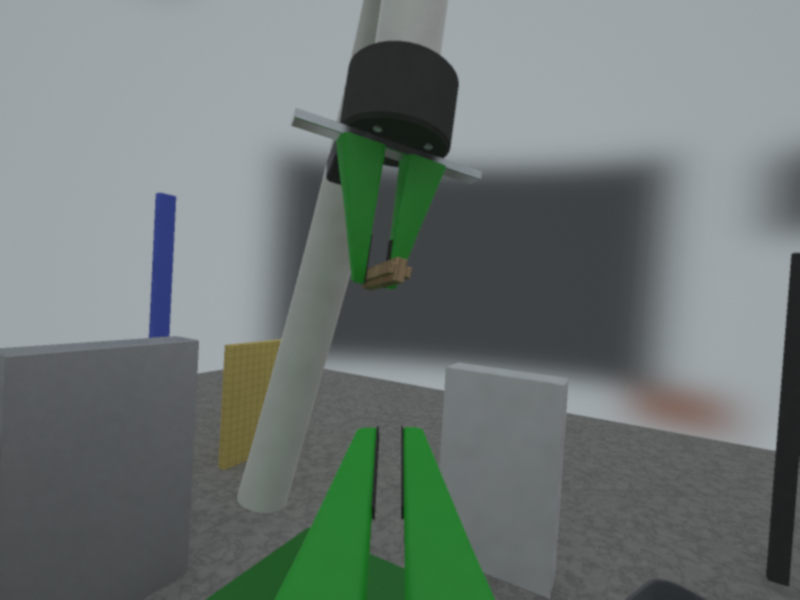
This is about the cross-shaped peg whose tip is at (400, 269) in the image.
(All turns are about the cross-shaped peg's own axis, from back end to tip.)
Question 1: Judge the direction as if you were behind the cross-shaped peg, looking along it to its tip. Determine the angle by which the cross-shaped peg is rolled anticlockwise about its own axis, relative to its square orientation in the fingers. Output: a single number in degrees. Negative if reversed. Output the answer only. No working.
5
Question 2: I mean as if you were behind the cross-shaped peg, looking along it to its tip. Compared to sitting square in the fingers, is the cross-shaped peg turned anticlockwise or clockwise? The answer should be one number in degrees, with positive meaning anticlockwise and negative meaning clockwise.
5
